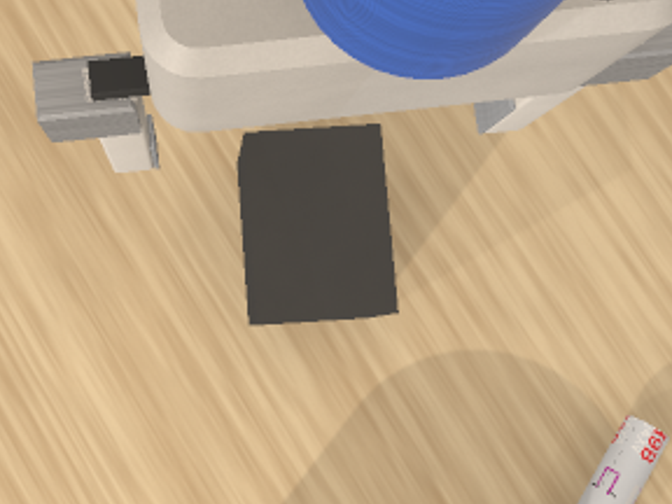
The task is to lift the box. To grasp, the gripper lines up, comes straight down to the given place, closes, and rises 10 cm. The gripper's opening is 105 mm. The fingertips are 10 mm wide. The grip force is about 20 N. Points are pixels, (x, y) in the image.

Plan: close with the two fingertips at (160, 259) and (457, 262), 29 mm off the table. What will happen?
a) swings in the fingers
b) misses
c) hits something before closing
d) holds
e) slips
d
